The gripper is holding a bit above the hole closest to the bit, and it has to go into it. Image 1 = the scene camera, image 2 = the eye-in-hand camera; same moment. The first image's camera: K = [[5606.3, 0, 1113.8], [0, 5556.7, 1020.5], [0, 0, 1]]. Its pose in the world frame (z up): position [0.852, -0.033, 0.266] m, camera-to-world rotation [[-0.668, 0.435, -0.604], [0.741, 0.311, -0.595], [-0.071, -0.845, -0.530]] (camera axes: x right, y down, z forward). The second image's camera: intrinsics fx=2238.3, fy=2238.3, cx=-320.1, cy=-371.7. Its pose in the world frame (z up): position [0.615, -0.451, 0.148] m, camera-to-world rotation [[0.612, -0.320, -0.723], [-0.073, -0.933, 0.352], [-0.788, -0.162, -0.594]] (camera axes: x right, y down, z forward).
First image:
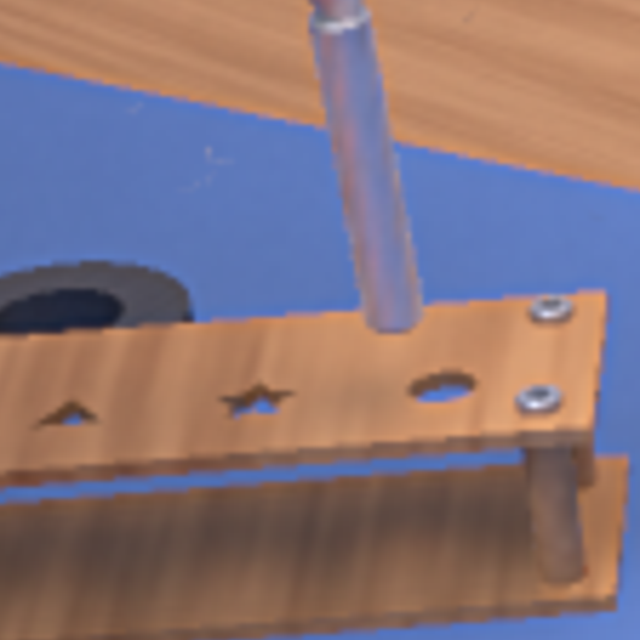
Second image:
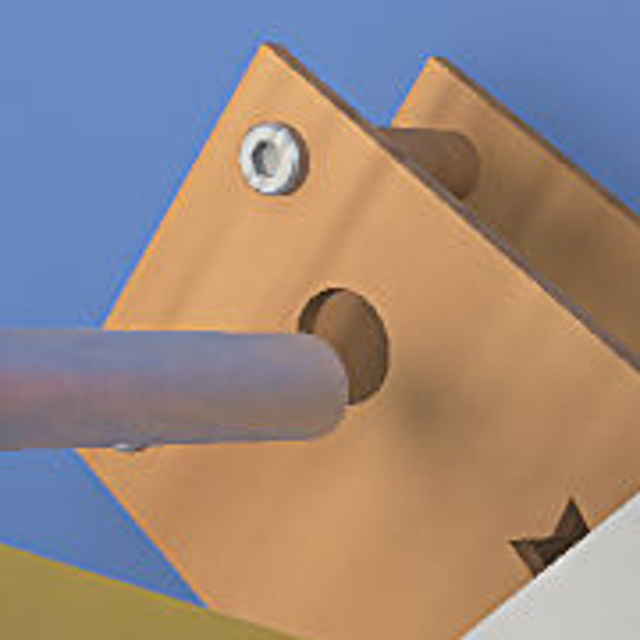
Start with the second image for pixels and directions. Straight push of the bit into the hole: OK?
Not yet. Swing the bit's tail end 3° away from the camera, pivoting on its leading end. Shift the bit 2.3 mm up in the image and 3.0 mm away from the camera. Then slide it straight in.
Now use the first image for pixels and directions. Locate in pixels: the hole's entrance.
[442, 386]
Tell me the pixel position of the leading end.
[395, 322]
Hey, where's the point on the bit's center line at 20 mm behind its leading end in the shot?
[363, 147]
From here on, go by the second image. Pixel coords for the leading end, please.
[309, 386]
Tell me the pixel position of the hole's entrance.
[341, 346]
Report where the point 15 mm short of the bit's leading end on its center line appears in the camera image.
[156, 387]
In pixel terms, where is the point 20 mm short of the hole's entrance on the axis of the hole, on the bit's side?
[133, 355]
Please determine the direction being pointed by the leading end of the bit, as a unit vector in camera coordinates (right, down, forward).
[0.75, 0.21, 0.62]
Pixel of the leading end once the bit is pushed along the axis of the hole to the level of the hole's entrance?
[386, 381]
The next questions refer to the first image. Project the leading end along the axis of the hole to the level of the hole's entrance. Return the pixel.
[406, 391]
